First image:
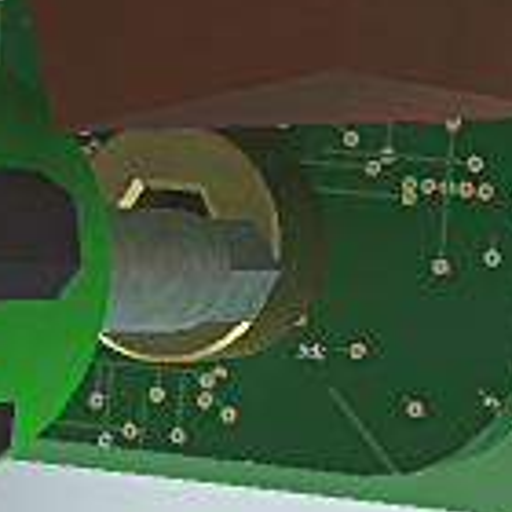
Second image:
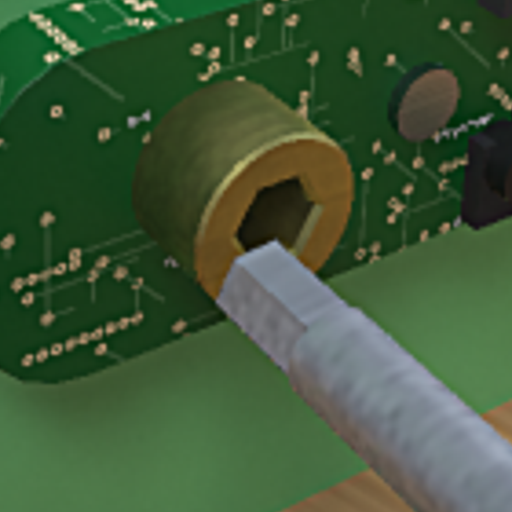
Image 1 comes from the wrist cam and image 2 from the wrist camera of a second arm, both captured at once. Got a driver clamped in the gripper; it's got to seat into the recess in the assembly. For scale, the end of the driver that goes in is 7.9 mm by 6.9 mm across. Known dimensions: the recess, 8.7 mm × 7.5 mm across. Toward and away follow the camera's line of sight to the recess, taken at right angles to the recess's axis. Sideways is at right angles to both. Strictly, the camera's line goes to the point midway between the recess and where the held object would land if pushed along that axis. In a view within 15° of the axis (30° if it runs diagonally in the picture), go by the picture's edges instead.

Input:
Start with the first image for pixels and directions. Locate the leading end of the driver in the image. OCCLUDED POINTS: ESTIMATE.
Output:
(229, 270)

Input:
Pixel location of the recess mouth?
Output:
(164, 242)

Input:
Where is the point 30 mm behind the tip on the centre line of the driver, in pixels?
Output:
(48, 267)

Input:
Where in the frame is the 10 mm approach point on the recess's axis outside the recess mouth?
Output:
(108, 241)

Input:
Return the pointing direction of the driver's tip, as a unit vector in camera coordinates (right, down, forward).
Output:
[0.26, 0.02, 0.96]

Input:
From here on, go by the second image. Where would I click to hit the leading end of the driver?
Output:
(252, 279)

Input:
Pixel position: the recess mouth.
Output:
(279, 223)

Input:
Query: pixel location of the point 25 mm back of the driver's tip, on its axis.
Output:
(464, 479)

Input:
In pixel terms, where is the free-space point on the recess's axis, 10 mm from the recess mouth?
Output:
(352, 286)

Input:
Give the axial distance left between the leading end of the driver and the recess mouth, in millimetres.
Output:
7 mm

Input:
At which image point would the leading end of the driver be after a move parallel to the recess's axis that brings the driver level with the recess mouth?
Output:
(207, 238)

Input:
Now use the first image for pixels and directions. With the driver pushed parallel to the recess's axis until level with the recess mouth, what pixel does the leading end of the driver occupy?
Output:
(263, 270)

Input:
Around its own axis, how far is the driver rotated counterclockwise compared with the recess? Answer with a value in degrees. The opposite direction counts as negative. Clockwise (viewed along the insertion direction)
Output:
5

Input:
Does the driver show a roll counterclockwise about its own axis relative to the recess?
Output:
Yes

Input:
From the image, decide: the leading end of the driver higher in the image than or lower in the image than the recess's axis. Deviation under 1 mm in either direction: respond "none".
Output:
Lower

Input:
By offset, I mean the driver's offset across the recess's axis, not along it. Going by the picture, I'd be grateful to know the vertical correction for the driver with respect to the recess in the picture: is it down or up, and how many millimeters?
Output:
Up, 2 mm

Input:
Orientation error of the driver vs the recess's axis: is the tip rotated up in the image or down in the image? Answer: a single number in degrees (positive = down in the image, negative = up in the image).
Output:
1

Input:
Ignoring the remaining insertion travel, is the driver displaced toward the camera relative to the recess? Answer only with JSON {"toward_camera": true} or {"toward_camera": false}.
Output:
{"toward_camera": true}

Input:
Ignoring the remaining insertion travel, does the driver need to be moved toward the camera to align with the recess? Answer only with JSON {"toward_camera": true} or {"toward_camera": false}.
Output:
{"toward_camera": false}

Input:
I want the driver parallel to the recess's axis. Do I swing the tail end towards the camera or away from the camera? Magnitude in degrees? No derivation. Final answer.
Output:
0°

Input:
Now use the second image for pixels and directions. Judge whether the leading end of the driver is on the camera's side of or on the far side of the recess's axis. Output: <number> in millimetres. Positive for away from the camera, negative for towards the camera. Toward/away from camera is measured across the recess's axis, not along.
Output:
-6

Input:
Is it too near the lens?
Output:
Yes
